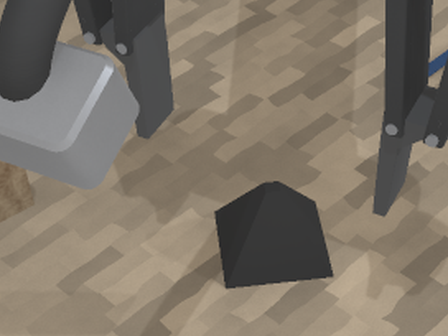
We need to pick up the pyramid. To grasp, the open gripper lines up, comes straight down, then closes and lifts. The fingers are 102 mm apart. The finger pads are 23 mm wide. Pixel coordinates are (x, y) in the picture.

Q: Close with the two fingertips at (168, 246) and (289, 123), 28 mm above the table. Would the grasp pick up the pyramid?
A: No.
